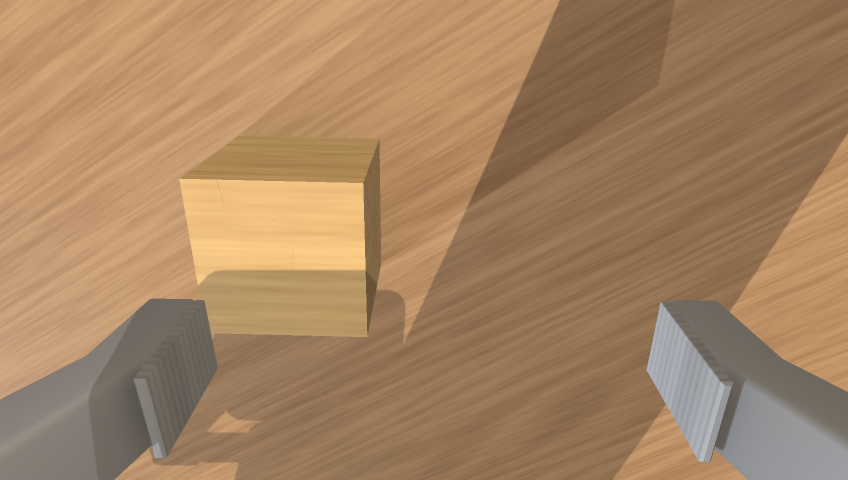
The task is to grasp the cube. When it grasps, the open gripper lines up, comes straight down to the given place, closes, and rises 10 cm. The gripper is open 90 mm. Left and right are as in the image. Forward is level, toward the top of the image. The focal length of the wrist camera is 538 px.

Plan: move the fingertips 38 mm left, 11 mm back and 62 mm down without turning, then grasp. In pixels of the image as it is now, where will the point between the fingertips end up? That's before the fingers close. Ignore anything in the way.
[312, 250]

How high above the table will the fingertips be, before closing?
9 mm

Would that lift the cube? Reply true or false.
true

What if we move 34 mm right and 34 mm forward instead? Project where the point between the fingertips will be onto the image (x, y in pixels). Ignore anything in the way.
[621, 176]

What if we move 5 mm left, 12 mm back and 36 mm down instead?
[414, 296]
